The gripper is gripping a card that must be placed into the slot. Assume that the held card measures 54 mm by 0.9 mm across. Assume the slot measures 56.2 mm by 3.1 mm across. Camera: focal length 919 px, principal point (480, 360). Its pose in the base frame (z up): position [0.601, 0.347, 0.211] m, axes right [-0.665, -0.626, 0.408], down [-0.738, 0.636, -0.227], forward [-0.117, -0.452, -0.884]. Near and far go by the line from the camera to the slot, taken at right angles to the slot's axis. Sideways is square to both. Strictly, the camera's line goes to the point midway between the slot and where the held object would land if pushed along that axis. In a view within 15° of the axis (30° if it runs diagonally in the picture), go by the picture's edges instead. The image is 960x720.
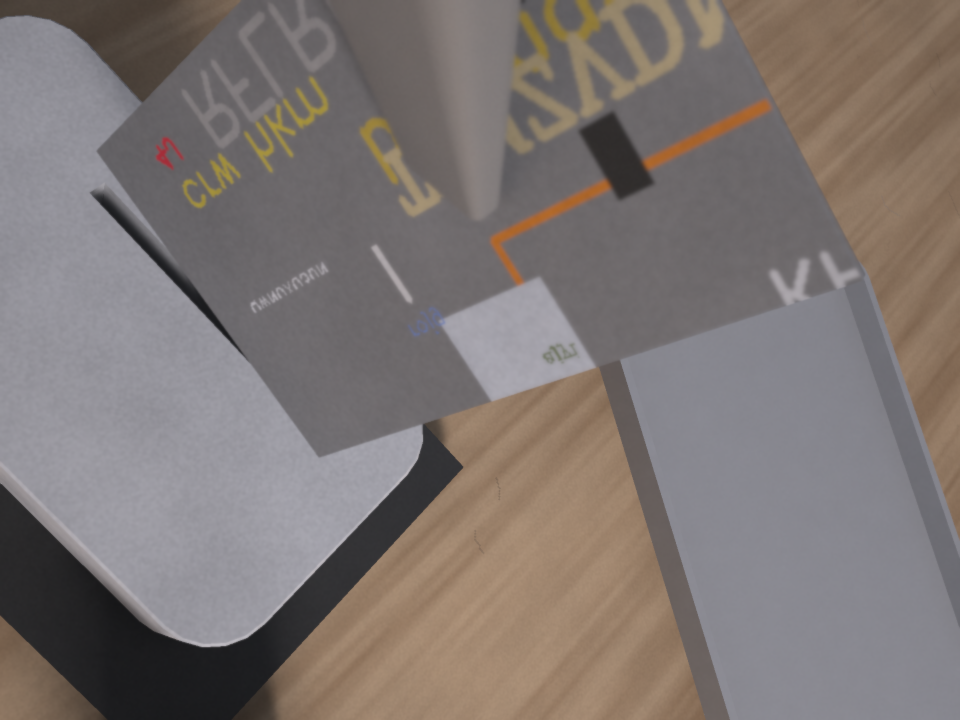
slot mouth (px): (214, 312)
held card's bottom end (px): (214, 310)
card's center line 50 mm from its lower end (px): (436, 175)
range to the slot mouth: 16.4 cm
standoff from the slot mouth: 23 mm
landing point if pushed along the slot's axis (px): (193, 347)
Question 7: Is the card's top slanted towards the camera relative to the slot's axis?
no
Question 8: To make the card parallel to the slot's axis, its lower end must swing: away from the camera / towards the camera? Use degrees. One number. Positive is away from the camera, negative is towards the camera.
12
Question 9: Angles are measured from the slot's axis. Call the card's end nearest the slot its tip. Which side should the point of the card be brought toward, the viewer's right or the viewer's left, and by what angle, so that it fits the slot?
The viewer's right, 16°
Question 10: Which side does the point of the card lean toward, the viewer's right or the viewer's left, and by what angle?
The viewer's left, 16°
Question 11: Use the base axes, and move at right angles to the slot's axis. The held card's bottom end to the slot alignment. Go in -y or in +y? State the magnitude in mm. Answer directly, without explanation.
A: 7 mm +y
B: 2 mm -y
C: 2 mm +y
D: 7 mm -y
D
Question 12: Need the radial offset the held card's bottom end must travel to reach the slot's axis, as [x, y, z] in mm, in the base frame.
[2.3, -6.7, 0.0]
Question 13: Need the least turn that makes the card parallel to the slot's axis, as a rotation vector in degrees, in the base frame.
[-16, 11, 0]
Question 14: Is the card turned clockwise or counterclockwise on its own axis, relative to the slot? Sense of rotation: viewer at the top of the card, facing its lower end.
clockwise
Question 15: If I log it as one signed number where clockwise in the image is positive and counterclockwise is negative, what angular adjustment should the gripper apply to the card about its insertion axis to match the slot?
-3°
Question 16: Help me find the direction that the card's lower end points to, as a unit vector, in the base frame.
[0.18, 0.28, -0.94]
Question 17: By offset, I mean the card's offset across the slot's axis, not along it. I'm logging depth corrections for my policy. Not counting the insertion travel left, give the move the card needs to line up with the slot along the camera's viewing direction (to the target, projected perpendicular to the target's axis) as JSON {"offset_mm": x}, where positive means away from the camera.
{"offset_mm": 7}
